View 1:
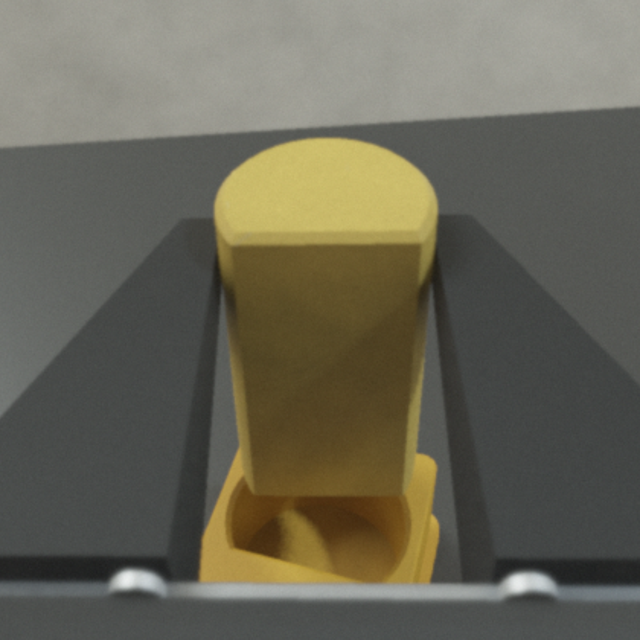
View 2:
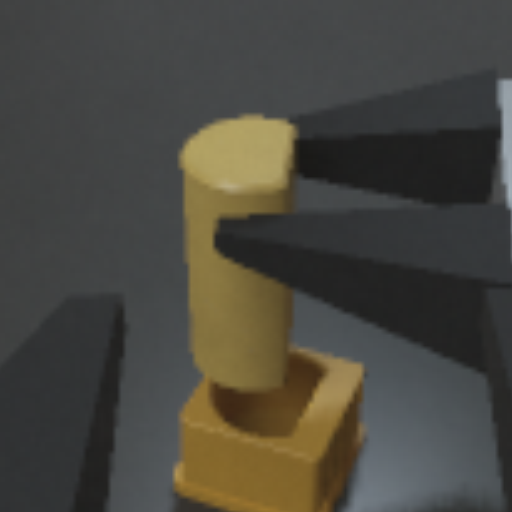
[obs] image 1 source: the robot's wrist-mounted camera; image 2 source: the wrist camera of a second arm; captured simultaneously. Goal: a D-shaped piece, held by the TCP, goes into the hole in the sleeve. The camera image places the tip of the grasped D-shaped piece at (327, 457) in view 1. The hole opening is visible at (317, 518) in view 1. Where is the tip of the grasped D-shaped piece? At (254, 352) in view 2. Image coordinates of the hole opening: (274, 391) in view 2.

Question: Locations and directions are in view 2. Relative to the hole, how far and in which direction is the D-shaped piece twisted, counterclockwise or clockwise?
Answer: It's twisted 15° counterclockwise.

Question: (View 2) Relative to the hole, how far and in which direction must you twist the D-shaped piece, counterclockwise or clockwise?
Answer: Twist it 15° clockwise.

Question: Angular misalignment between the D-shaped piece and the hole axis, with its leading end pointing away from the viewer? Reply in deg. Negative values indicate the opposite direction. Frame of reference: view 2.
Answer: 0

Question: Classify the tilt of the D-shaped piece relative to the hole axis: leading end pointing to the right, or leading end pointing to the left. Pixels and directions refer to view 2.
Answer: Right

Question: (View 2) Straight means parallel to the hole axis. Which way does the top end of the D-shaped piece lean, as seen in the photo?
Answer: Left

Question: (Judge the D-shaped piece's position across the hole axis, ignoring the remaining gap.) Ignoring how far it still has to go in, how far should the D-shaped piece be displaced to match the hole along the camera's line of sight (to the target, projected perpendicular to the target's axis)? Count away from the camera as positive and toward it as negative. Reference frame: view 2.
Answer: -2 mm
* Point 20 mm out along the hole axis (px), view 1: (315, 453)
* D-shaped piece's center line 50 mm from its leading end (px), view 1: (325, 245)
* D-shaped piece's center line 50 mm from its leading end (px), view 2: (252, 184)
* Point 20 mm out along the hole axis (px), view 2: (277, 331)
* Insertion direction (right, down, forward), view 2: [-0.01, 0.77, 0.64]
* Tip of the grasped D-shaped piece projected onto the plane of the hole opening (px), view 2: (253, 383)
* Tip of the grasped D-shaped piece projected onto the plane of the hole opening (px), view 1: (328, 491)
